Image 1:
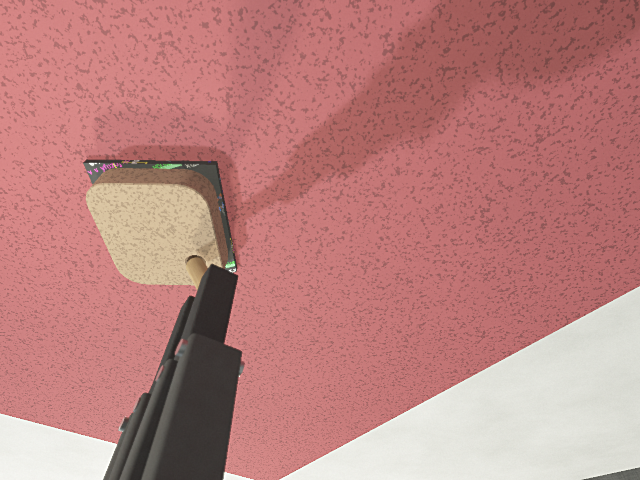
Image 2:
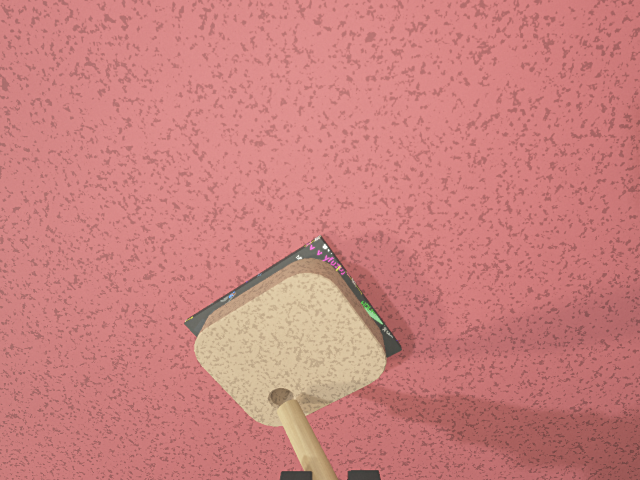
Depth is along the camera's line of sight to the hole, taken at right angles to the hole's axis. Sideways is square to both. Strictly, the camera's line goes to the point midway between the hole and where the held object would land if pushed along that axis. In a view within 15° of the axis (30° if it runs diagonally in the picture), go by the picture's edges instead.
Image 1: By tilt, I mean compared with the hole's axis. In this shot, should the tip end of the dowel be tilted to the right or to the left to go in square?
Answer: It should be tilted to the right.

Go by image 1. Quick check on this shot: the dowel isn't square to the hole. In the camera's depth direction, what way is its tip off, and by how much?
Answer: Away from the camera, 29°

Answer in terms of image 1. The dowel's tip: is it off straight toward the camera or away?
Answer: Away, by 29°.

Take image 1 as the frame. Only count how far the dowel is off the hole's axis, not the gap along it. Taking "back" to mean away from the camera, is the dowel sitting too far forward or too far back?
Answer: too far forward

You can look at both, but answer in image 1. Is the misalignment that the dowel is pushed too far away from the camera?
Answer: No

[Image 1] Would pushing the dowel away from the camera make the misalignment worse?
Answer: No
